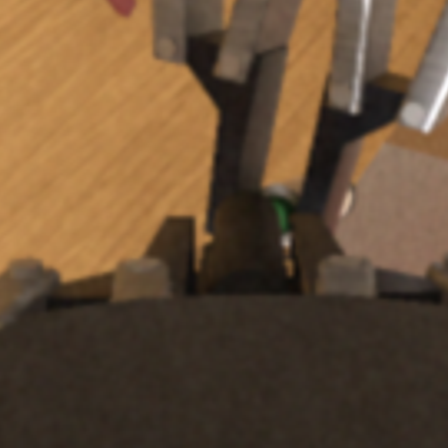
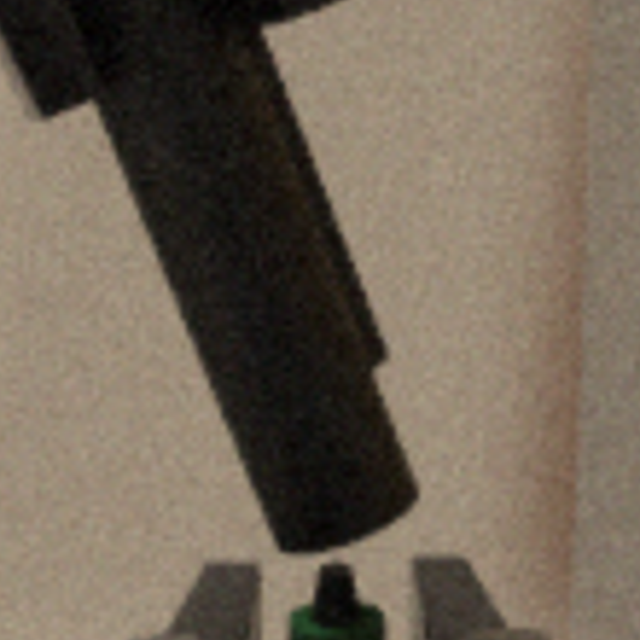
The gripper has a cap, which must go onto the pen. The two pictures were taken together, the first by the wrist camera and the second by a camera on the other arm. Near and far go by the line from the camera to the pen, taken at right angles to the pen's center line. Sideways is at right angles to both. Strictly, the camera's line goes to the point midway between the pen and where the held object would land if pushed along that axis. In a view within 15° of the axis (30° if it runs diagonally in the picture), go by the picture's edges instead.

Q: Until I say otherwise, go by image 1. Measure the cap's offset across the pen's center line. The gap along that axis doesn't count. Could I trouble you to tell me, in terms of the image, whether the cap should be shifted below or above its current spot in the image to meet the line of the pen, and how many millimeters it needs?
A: Below, 1.2 mm
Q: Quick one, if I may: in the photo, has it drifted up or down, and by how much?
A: Up, 1.2 mm
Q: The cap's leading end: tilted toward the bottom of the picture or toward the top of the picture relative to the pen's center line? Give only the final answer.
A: up
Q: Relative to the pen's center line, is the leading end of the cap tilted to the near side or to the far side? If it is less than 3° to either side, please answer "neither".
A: far side
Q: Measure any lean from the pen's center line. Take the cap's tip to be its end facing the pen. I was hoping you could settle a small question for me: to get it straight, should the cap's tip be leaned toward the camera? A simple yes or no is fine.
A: Yes
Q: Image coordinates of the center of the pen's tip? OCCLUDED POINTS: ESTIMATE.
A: [259, 222]
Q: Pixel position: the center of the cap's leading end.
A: [247, 220]
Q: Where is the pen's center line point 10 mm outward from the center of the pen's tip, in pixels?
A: [244, 228]
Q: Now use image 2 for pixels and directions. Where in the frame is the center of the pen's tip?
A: [335, 568]
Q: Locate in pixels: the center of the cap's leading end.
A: [348, 520]
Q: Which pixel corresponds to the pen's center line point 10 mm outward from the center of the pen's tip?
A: [333, 463]
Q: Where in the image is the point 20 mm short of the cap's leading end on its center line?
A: [265, 313]
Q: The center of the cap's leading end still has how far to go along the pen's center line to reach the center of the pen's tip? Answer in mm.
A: 4.8 mm
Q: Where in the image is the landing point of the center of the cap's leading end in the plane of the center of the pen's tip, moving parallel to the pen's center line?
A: [349, 570]
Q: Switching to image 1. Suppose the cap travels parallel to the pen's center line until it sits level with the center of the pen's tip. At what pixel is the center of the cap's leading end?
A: [254, 218]
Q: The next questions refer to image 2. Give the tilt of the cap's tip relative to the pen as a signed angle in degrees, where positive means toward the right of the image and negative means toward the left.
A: +20°
